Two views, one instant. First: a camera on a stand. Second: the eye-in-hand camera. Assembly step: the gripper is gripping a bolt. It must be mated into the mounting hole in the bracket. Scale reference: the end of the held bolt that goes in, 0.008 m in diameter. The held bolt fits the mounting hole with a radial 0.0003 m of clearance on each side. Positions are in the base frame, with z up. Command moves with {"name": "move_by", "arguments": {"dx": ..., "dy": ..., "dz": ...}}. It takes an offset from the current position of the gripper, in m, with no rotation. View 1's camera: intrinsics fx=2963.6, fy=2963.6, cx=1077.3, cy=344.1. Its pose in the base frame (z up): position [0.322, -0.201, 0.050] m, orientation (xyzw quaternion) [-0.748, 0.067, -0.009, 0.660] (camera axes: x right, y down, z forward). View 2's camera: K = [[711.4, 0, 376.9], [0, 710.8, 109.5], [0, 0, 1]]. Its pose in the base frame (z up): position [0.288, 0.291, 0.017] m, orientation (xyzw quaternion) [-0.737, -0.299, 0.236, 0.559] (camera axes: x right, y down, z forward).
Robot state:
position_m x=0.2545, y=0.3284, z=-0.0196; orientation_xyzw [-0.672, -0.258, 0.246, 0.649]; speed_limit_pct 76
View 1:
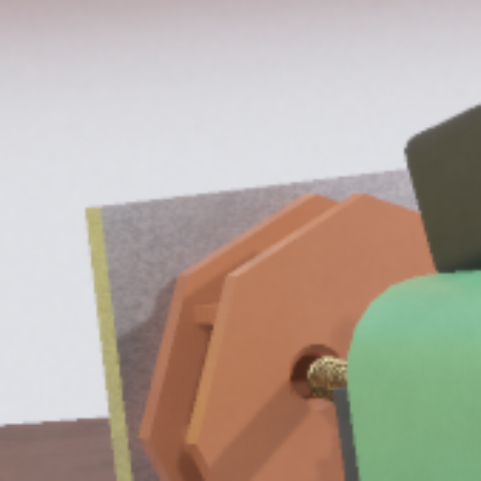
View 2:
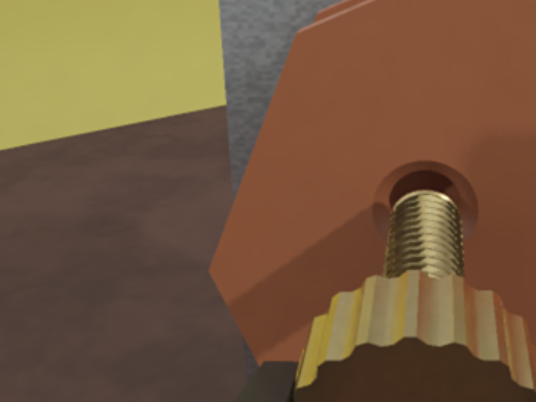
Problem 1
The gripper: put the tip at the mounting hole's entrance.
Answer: {"name": "move_by", "arguments": {"dx": -0.0018, "dy": 0.0019, "dz": -0.0001}}
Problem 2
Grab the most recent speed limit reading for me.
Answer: 76%
